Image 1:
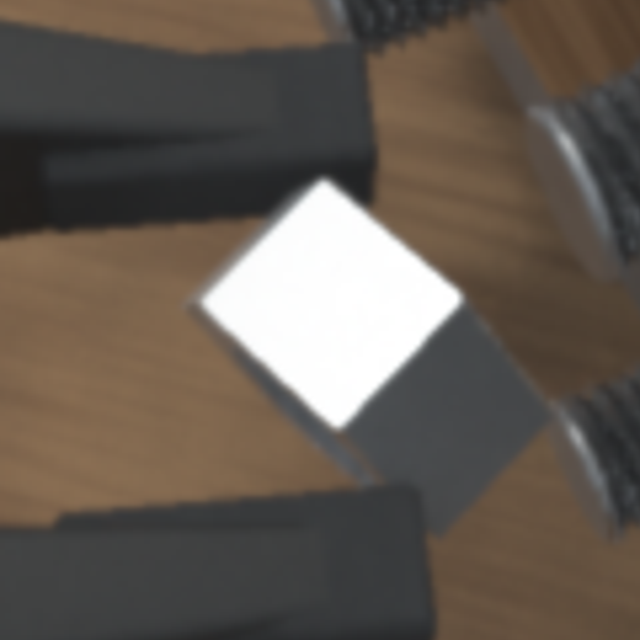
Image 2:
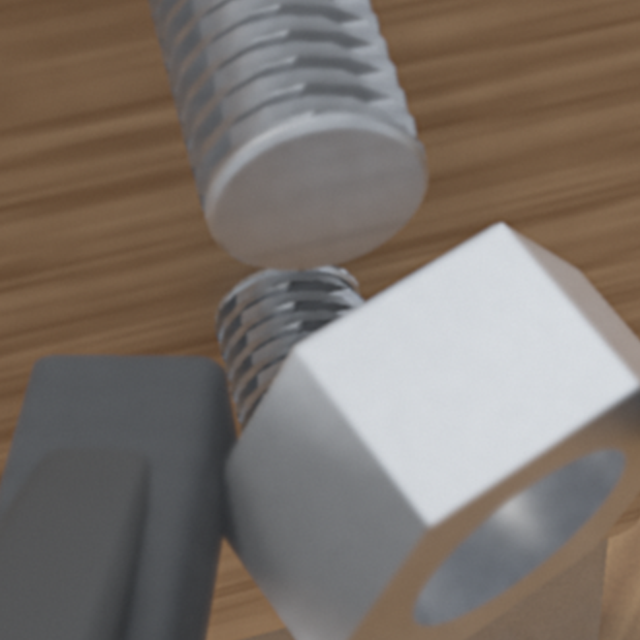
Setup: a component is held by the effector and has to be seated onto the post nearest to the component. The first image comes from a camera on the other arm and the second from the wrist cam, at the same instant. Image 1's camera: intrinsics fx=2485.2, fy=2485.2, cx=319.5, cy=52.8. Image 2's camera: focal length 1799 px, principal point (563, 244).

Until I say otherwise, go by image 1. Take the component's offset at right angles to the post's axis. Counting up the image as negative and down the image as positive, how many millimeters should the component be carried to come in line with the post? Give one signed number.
-2 mm
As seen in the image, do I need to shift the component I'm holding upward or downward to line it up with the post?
upward
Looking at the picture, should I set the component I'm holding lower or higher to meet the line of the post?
higher
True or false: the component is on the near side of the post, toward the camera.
False
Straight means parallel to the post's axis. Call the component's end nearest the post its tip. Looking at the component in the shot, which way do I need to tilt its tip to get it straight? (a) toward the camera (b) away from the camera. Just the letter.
a
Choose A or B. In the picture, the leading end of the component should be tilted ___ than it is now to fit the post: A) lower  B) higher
A
